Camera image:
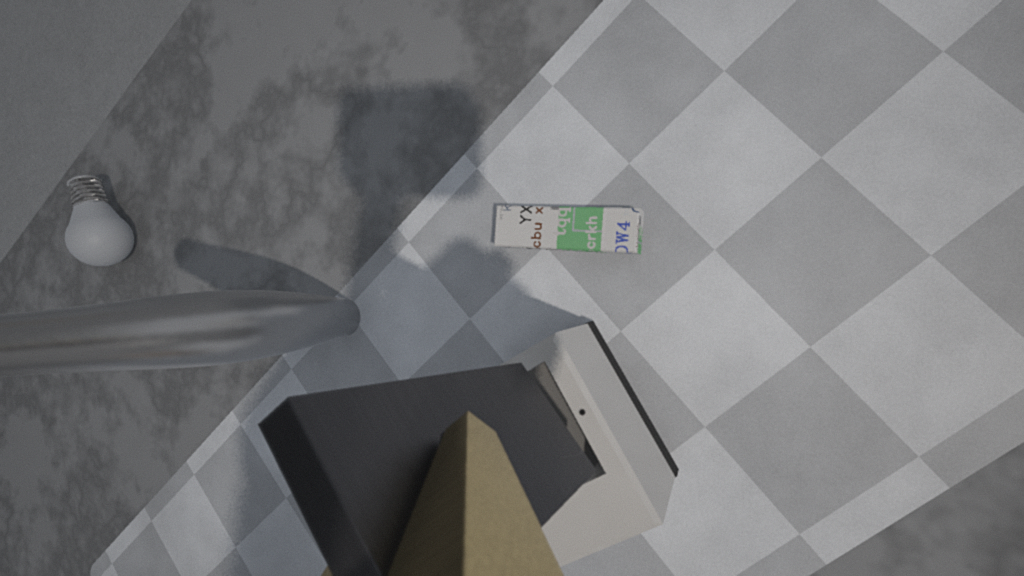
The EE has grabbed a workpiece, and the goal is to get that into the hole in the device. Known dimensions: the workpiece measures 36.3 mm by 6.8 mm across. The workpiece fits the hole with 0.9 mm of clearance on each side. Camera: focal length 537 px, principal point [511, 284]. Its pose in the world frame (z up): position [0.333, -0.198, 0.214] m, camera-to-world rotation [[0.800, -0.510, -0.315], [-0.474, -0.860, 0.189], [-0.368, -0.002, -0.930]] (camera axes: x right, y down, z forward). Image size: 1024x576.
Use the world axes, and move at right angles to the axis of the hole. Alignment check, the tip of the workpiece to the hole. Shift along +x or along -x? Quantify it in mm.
-x, 2 mm
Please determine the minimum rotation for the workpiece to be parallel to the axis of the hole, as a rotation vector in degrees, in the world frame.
[4, -2, 0]
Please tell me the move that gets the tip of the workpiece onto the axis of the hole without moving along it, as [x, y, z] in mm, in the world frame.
[-1.6, -3.2, 0.0]
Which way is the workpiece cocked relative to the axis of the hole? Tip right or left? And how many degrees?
Right, 1°
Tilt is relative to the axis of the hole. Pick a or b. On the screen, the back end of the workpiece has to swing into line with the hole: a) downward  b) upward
a
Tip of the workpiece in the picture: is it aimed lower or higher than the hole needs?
lower
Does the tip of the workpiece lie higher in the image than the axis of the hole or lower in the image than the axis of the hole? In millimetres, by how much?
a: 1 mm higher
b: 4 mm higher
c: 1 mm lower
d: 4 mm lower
b
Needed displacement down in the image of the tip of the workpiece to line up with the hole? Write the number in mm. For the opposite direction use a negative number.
4
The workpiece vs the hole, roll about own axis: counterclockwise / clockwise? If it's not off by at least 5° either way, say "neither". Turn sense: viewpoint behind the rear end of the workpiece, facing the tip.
Counterclockwise
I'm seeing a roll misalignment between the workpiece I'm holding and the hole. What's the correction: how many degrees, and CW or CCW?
9° CW
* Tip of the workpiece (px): [548, 421]
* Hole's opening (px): [563, 422]
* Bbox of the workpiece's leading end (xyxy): [504, 362, 596, 483]
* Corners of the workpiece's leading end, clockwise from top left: [504, 375], [521, 362], [596, 470], [577, 483]
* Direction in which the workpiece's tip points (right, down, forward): [0.38, 0.08, 0.92]
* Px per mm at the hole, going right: 3.1
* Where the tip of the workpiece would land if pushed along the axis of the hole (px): [562, 410]
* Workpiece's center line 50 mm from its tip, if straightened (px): [472, 480]
